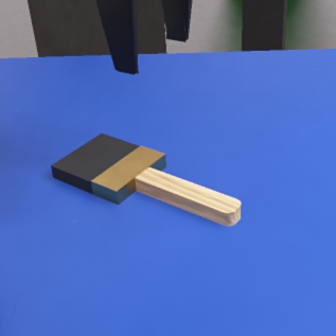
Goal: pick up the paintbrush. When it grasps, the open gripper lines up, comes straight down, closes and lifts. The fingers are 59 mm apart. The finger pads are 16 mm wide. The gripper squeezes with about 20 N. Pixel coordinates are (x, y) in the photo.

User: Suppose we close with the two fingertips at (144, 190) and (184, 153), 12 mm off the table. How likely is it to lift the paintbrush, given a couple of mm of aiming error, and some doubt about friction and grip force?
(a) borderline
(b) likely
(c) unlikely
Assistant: a
